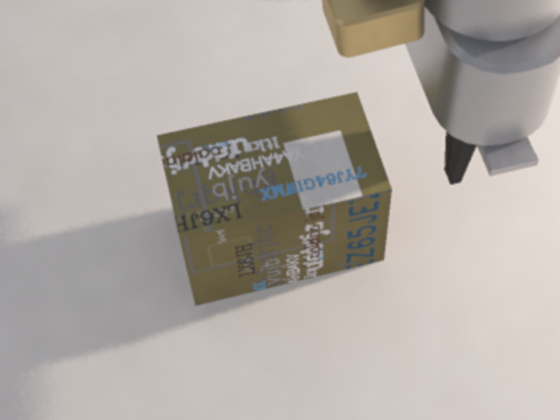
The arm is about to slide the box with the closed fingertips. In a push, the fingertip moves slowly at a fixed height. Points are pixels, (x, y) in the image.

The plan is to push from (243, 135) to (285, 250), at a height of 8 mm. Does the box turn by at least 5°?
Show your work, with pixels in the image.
In the image, it goes mostly down.
The center of mass is at (275, 200). Projected to the push's height, it's at (277, 227).
The push's line passes through the center of mass.
Pushing down, through the center of mass, slides it with almost no turn.
Answer: No
